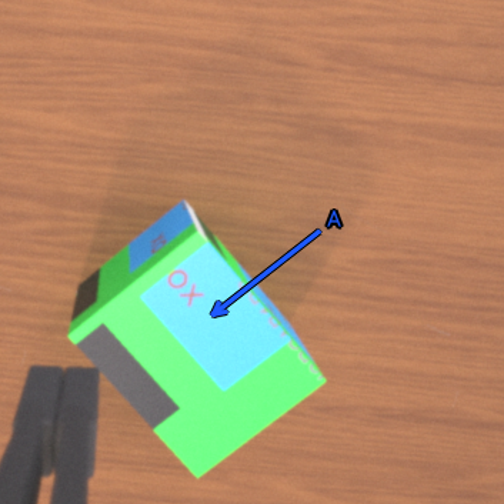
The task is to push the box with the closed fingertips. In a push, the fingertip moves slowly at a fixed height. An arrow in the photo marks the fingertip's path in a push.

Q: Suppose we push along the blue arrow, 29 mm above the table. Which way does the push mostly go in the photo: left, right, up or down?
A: left

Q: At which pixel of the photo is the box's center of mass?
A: [190, 328]

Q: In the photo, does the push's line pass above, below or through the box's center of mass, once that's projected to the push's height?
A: Through it

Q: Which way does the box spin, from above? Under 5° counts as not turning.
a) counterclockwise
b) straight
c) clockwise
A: b
